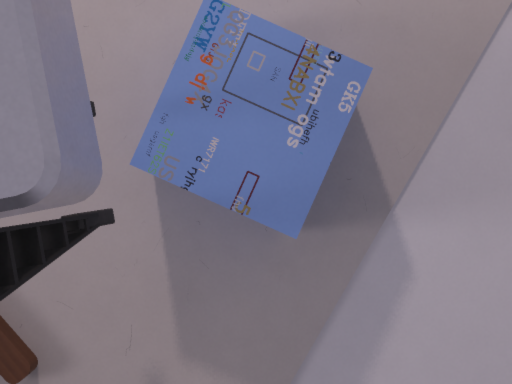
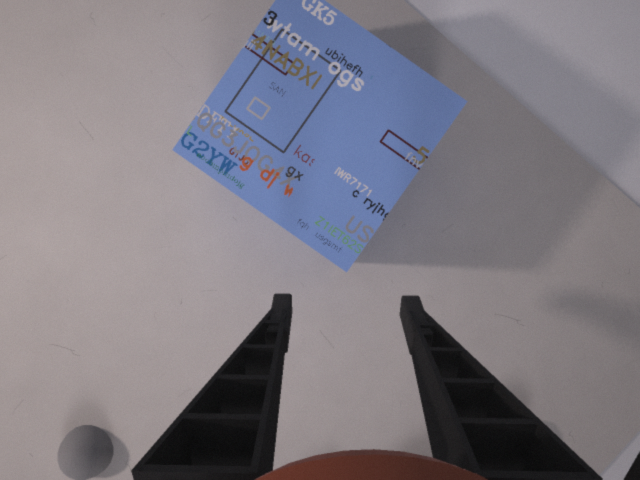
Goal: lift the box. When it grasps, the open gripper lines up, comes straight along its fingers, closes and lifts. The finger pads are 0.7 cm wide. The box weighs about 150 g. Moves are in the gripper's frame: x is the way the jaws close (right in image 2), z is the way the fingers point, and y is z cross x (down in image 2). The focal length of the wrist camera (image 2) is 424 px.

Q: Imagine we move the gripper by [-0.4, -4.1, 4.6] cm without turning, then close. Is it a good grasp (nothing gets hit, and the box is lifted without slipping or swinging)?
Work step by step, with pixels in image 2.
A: Open fingertips: [288, 172] and [384, 174]
Their height above the table: 5.9 cm
Way in: a finger hits the box at [399, 189].
Answer: No

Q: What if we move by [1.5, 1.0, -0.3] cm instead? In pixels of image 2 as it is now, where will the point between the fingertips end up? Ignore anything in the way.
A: [383, 329]

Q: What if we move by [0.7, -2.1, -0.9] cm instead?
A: [368, 272]

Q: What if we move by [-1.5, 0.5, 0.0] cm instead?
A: [309, 313]

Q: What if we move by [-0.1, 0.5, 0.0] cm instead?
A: [342, 313]

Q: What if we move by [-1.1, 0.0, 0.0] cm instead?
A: [319, 304]

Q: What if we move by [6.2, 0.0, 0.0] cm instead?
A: [497, 306]

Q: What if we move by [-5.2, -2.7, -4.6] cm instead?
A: [171, 317]

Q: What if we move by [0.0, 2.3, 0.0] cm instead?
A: [344, 349]
